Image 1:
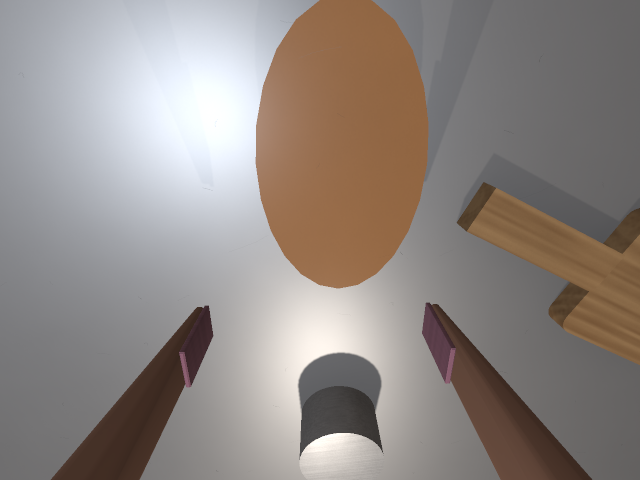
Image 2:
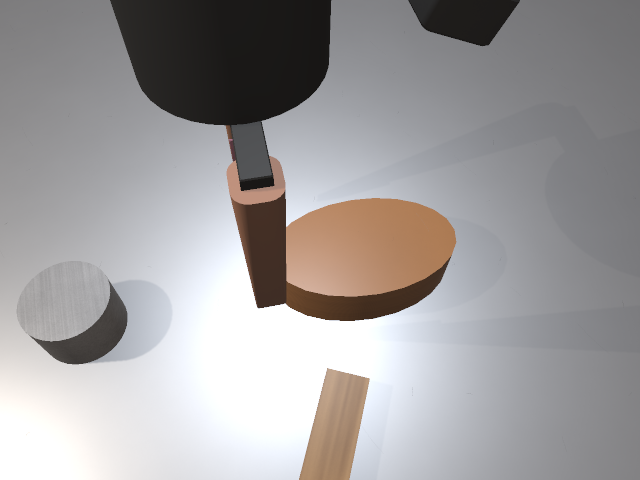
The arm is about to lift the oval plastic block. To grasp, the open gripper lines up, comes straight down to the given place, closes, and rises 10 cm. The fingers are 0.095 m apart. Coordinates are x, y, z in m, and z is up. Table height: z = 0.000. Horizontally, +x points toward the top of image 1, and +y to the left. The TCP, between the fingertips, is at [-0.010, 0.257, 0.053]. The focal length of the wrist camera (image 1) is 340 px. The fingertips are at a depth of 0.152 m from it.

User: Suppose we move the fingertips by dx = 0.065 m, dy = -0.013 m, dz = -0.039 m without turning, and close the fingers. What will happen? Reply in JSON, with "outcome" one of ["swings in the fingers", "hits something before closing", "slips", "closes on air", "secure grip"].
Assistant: {"outcome": "secure grip"}

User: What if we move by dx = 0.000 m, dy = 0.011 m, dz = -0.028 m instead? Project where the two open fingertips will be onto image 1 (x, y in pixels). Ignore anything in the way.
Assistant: [204, 289] and [386, 286]
